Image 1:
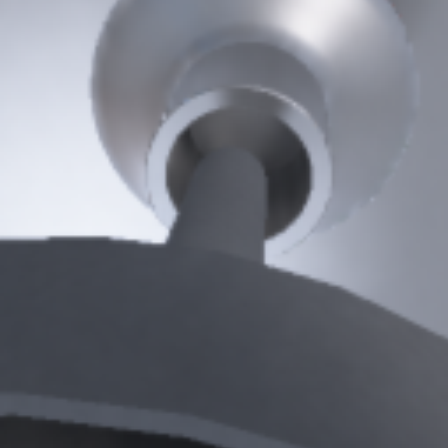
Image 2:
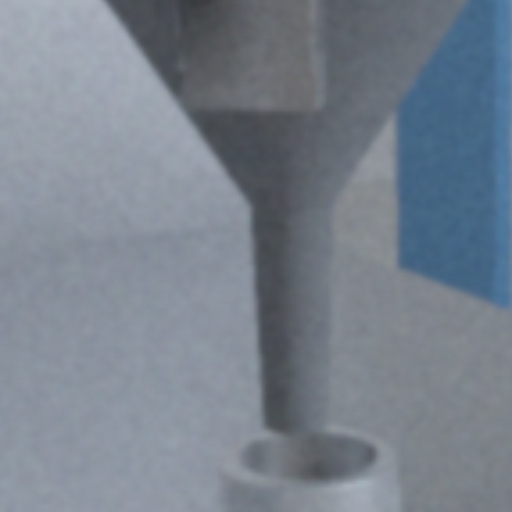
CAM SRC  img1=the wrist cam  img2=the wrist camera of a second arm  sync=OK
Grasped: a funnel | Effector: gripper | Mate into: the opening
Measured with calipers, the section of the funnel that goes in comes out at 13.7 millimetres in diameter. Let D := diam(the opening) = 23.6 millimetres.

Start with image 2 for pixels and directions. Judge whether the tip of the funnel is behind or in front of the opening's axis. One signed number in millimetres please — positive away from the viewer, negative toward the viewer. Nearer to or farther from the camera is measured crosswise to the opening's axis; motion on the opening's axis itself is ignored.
-1
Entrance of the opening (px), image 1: (238, 176)
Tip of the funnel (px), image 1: (229, 180)
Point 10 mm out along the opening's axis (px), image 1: (233, 205)
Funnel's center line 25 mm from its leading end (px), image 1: (211, 271)
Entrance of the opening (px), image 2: (308, 455)
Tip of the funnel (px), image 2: (295, 423)
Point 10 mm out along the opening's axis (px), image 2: (307, 398)
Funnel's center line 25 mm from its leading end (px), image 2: (292, 278)
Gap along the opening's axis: 6 mm
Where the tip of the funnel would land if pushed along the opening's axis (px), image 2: (296, 456)
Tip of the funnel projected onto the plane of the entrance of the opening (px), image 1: (233, 165)
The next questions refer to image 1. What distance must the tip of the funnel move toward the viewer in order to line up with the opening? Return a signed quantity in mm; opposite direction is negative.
-2
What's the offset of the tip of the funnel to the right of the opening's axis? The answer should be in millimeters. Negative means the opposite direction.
-1
